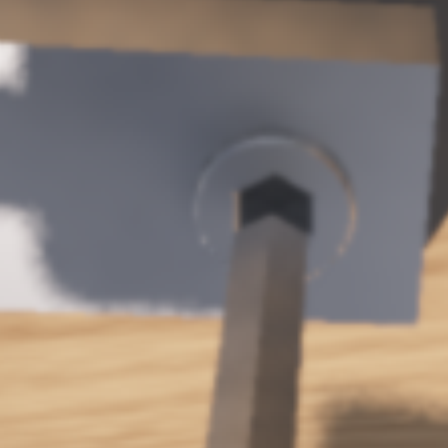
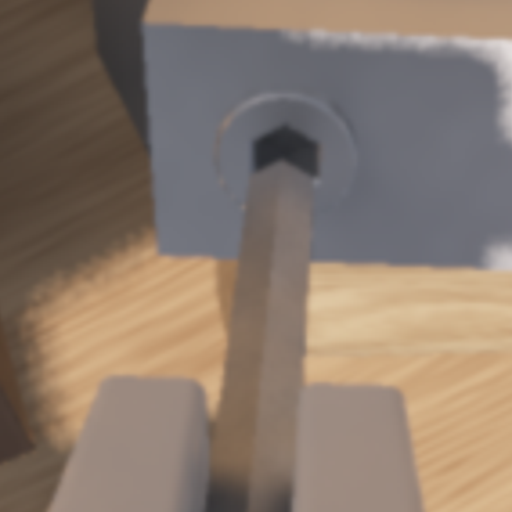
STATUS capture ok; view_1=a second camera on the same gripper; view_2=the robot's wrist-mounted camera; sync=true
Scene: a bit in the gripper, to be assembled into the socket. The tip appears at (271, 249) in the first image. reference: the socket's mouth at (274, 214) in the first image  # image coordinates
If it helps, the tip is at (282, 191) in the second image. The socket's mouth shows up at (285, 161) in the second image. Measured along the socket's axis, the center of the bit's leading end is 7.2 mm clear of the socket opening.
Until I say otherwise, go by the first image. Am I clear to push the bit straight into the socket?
Yes. It's lined up and straight, so push it straight in.
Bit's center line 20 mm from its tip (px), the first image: (260, 360)
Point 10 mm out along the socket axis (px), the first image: (269, 263)
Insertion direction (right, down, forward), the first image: [-0.02, -0.65, 0.76]
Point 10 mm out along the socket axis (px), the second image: (281, 205)
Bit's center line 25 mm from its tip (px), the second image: (269, 320)
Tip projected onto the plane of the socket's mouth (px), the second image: (285, 160)
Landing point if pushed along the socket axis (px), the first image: (274, 215)
